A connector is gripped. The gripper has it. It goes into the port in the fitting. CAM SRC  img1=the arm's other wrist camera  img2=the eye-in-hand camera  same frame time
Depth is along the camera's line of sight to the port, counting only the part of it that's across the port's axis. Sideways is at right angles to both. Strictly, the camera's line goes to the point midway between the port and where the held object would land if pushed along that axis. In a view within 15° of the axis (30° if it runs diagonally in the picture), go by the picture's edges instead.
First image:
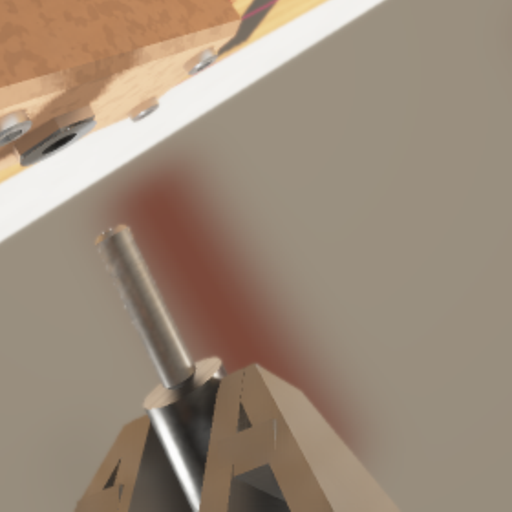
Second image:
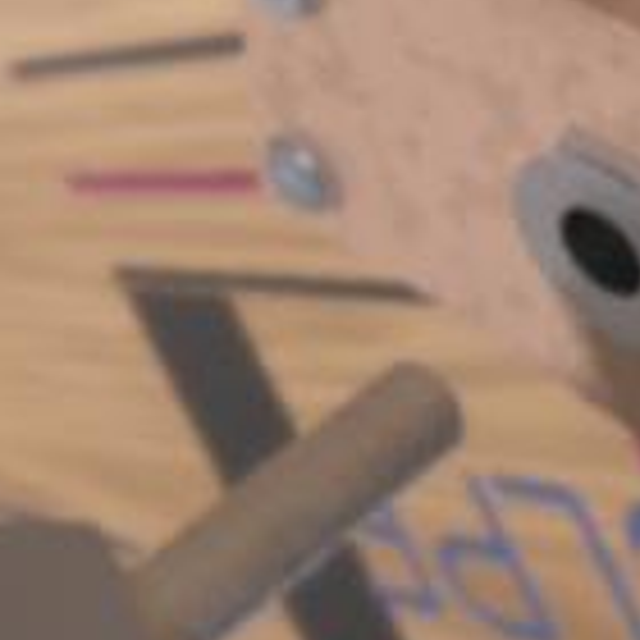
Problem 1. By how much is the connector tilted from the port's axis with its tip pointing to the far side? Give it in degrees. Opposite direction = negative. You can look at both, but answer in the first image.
-4

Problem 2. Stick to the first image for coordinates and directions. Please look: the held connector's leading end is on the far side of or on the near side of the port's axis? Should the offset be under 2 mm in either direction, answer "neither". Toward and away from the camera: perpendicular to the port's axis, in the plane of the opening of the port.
neither
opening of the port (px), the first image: (59, 143)
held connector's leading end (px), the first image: (109, 230)
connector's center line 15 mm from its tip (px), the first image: (169, 356)
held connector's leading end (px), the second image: (434, 397)
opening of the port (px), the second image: (601, 251)
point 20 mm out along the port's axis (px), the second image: (289, 524)
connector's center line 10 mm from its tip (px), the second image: (269, 530)
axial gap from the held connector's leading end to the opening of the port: 11.4 mm
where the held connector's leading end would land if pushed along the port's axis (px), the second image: (602, 250)
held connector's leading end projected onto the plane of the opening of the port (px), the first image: (58, 143)
